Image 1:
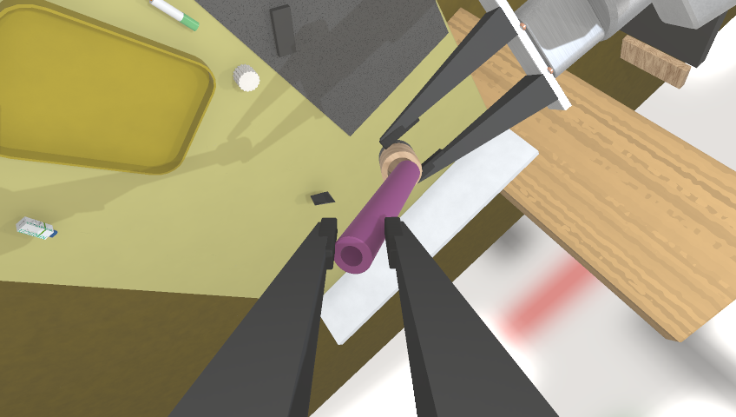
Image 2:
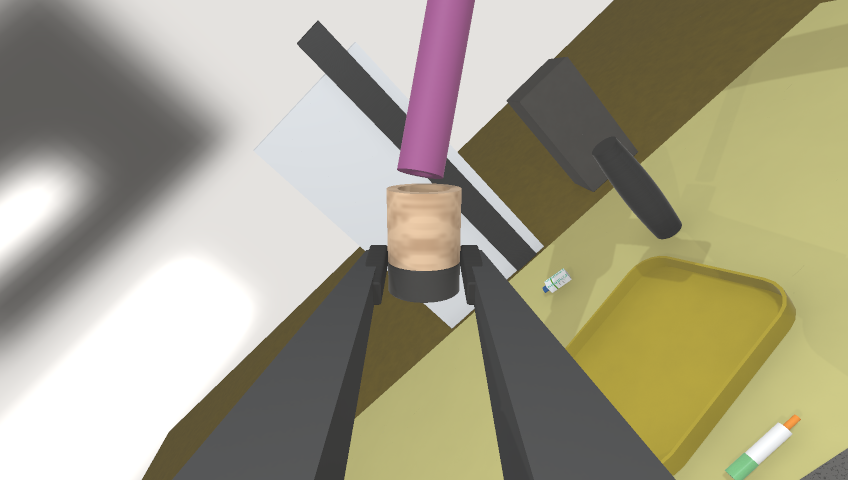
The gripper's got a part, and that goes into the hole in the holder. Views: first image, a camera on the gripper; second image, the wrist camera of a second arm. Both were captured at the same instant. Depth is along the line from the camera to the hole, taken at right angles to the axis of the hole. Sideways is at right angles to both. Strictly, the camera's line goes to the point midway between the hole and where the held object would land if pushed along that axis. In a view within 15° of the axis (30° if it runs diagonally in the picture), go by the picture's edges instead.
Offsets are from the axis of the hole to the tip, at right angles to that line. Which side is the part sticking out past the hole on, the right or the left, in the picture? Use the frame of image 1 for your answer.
right
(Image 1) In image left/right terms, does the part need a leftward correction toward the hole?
Yes
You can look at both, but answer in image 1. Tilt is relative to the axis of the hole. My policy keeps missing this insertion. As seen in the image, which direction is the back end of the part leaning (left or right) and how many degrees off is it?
Left, 16 degrees
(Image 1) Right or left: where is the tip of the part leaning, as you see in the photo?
right
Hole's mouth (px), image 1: [401, 171]
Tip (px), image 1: [407, 172]
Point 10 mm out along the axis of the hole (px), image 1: [403, 175]
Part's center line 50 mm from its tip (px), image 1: [389, 200]
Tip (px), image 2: [420, 173]
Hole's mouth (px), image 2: [424, 188]
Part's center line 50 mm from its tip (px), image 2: [446, 27]
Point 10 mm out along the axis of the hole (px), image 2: [424, 159]
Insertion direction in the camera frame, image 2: [0.00, 0.97, 0.25]
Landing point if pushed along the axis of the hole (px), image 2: [420, 189]
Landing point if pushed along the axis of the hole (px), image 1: [406, 170]
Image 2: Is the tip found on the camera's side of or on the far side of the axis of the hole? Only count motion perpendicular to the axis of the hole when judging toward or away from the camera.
Camera's side
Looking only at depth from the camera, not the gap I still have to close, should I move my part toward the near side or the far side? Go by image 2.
Toward the far side.
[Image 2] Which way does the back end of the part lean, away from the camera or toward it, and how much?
Away from the camera, 14 degrees.
